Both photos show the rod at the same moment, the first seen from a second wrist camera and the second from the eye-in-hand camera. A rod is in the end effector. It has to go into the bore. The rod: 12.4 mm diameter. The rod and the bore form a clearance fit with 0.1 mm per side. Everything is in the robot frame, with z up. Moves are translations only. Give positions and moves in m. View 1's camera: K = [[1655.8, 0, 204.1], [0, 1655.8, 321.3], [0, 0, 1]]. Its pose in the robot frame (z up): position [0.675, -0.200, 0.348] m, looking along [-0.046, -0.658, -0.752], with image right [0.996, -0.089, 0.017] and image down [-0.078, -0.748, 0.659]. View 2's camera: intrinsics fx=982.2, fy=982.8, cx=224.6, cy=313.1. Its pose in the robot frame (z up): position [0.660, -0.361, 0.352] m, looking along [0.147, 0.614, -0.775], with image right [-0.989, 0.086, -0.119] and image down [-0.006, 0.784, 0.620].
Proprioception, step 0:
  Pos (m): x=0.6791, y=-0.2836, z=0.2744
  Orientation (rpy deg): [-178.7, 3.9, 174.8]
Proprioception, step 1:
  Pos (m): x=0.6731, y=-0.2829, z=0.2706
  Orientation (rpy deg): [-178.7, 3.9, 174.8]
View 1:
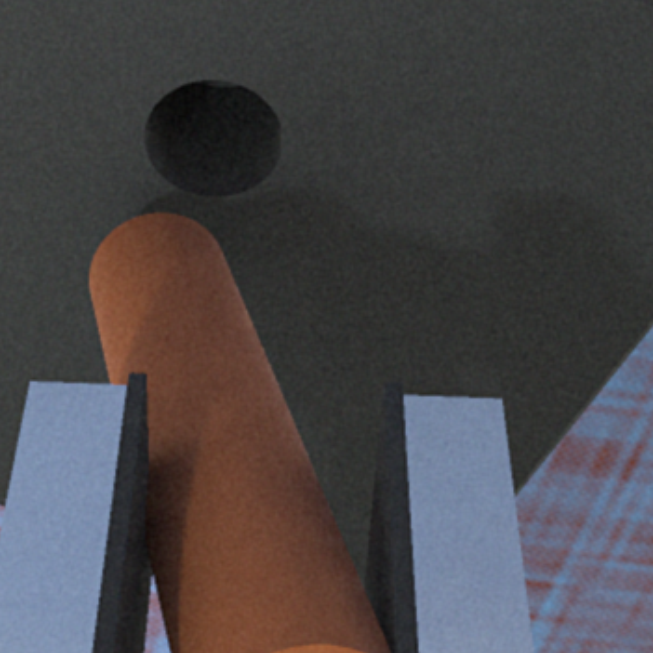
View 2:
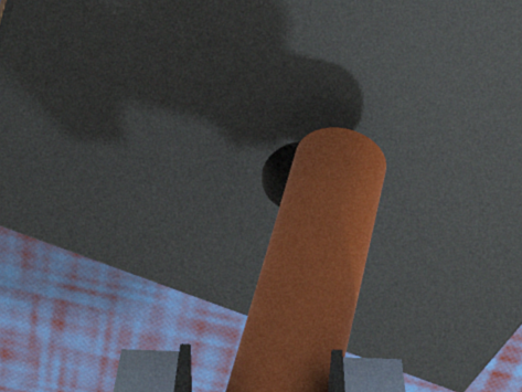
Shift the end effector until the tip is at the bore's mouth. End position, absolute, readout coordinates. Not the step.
x=0.6789, y=-0.2750, z=0.2614
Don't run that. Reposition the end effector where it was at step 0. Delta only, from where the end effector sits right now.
x=0.0060, y=-0.0007, z=0.0038
